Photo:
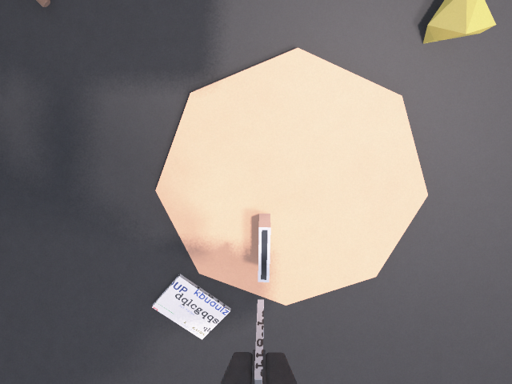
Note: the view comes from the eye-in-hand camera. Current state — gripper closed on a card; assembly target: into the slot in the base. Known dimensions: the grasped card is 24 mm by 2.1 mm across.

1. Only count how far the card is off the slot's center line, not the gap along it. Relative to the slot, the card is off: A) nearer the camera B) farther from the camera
B

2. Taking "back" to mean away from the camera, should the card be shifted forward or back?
forward

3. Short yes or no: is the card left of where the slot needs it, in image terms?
Yes

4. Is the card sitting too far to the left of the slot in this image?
Yes
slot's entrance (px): [264, 255]
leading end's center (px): [260, 327]
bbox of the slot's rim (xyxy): [260, 230, 267, 279]
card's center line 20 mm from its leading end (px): [259, 375]
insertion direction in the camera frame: [0.02, -0.36, 0.93]
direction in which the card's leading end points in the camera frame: [0.03, -0.39, 0.92]
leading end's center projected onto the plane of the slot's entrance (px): [261, 267]
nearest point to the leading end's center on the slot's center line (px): [264, 313]
